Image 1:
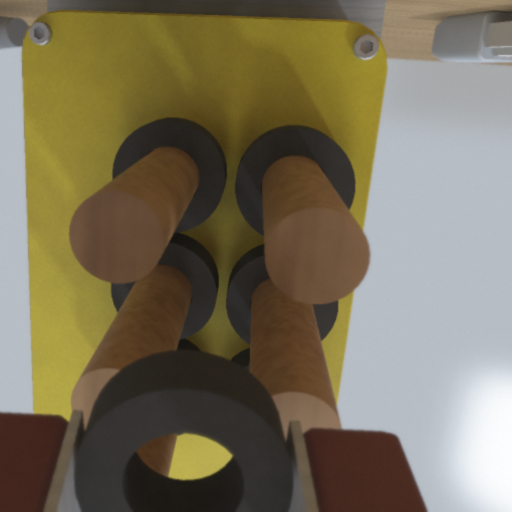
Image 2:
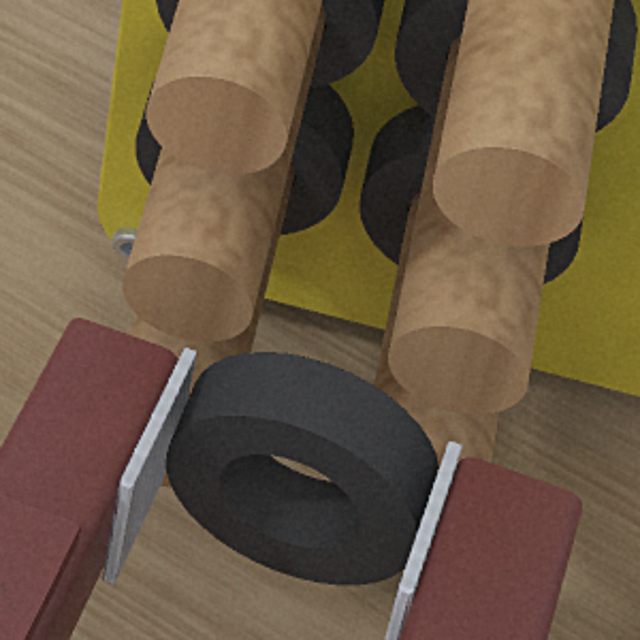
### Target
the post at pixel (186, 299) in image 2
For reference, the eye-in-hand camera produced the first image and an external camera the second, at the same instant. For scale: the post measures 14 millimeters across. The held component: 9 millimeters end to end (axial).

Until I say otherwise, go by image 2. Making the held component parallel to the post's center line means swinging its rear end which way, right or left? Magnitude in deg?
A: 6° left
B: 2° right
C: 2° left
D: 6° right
D
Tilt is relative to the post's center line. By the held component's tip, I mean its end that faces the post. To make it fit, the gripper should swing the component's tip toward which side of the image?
Left
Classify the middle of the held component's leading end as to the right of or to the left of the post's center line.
Right
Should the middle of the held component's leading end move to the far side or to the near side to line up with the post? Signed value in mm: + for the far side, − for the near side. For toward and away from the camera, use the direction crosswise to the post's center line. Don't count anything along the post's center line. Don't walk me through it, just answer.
-4
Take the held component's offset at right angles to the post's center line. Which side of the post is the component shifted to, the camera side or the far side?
The far side, 4 mm.
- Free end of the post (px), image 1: (294, 432)
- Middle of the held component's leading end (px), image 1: (184, 435)
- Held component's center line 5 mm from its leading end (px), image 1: (183, 462)
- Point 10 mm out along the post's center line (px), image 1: (299, 483)
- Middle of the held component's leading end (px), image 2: (313, 435)
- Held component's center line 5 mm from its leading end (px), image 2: (299, 473)
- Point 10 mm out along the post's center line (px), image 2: (167, 372)
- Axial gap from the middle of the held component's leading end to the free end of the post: 10 mm
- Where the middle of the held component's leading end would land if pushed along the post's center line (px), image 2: (329, 364)
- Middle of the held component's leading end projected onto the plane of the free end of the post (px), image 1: (193, 392)
